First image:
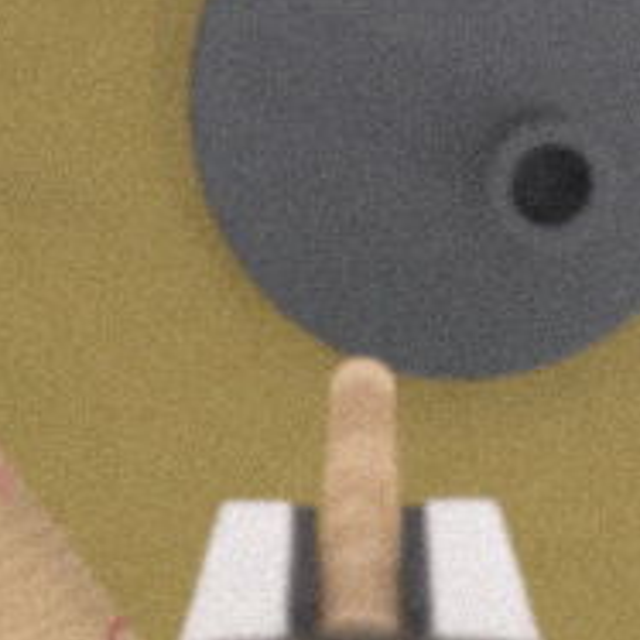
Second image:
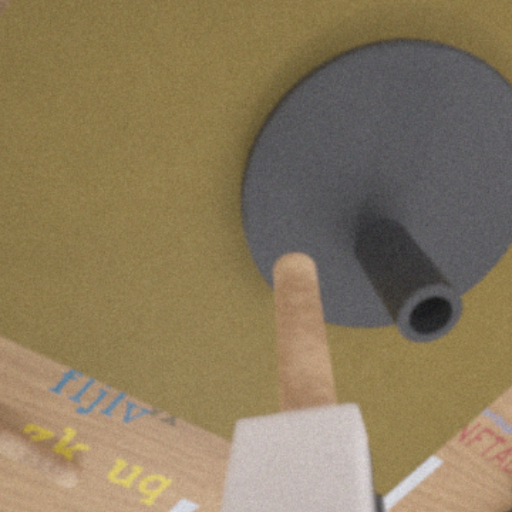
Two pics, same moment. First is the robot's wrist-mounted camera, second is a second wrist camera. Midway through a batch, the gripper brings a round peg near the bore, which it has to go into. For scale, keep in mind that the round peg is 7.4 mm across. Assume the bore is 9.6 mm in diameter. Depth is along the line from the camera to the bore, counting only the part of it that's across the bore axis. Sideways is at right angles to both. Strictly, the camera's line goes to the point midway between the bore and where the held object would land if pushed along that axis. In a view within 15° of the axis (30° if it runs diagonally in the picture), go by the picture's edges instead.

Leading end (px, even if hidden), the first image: (362, 385)
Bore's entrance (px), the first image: (551, 186)
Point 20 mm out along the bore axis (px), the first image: (567, 209)
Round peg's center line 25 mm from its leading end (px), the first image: (361, 481)
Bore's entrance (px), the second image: (430, 315)
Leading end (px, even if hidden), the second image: (294, 268)
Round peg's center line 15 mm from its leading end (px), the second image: (300, 325)
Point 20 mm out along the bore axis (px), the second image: (478, 383)
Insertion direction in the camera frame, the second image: [-0.23, -0.46, 0.86]
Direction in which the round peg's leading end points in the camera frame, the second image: [-0.09, -0.54, 0.84]
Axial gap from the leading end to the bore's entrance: 0.6 mm
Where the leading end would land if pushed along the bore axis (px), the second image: (293, 266)
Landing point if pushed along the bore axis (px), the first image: (362, 383)
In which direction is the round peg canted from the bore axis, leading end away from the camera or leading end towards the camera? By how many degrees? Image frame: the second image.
1 degree towards
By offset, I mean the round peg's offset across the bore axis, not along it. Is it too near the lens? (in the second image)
Yes
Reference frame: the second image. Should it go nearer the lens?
No
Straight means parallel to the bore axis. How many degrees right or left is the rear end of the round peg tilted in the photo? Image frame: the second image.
9° left.
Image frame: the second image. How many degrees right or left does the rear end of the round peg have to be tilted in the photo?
9° right.
